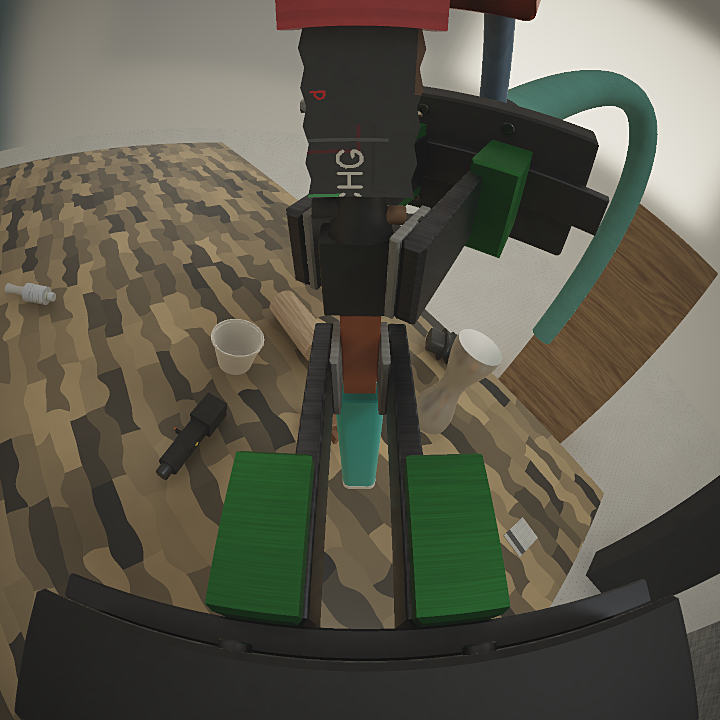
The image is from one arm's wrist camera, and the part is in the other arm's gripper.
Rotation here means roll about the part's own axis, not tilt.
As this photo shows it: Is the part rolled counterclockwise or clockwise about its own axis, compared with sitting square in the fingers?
counterclockwise
